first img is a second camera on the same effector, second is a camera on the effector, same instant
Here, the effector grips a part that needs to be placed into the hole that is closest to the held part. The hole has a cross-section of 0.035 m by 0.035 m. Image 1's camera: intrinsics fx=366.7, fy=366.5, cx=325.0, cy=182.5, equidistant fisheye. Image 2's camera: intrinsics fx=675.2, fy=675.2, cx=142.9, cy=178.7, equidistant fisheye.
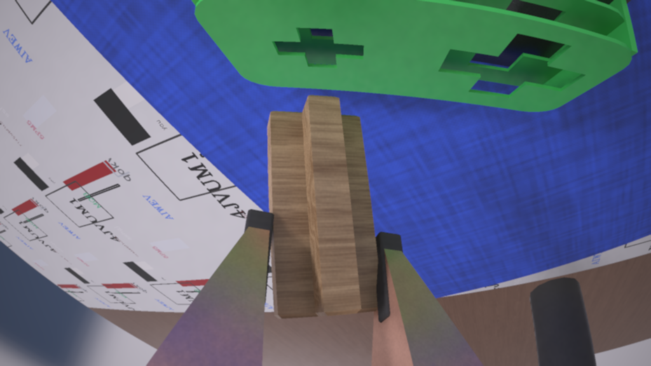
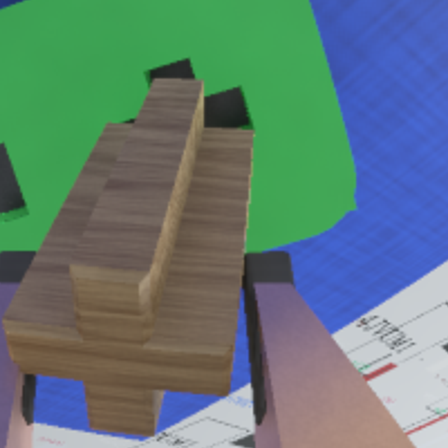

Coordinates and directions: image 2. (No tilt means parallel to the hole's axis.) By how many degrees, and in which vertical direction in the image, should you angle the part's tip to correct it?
17° down

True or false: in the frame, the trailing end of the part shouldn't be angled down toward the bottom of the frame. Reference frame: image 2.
True

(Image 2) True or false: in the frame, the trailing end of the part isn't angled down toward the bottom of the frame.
False

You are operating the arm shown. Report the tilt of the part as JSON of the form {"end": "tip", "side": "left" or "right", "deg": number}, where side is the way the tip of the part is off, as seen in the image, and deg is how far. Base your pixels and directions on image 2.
{"end": "tip", "side": "right", "deg": 6}

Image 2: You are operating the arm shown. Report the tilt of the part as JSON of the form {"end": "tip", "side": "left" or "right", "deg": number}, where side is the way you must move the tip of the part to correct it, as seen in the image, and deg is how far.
{"end": "tip", "side": "left", "deg": 6}

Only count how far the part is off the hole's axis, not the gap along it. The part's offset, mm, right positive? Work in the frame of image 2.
-1 mm

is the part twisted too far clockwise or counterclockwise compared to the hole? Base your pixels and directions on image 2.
clockwise

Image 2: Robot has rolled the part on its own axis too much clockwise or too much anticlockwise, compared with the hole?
clockwise
